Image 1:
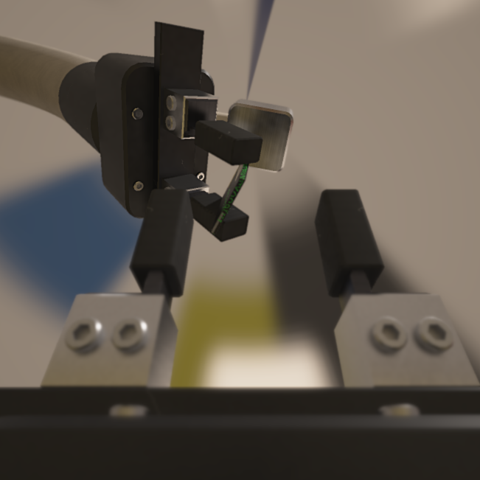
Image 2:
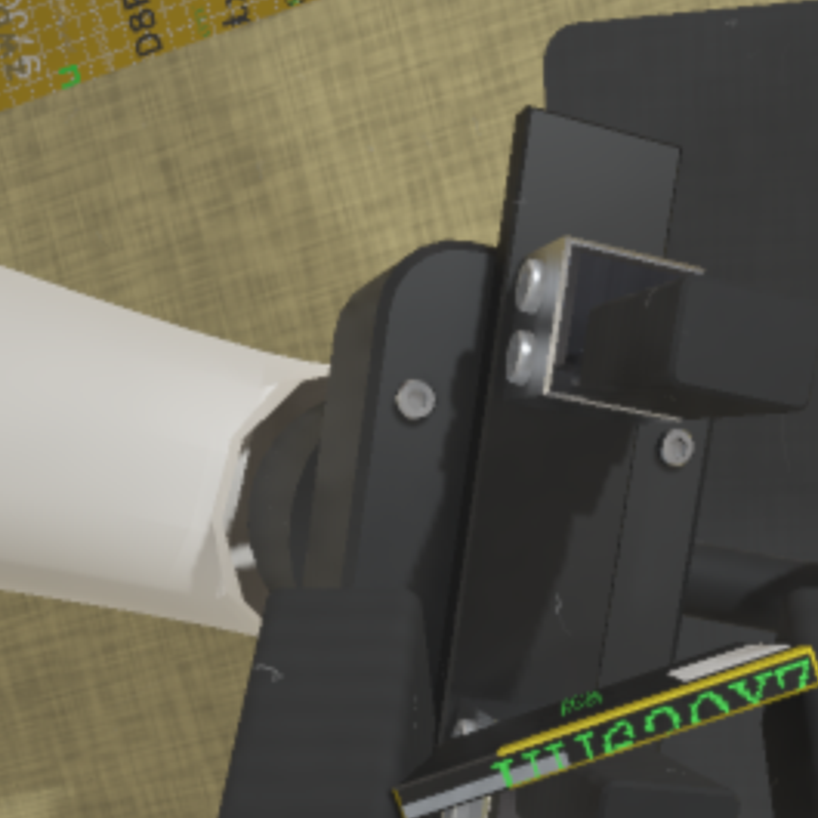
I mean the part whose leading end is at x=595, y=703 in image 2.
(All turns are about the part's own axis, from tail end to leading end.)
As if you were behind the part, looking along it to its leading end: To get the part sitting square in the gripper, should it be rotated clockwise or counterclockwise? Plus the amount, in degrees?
19° clockwise

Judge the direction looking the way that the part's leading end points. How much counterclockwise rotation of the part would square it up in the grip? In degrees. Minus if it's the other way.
-19

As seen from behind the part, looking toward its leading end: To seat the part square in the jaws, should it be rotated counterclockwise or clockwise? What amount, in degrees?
19° clockwise

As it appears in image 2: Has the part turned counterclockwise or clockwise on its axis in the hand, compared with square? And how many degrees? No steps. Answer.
19° counterclockwise
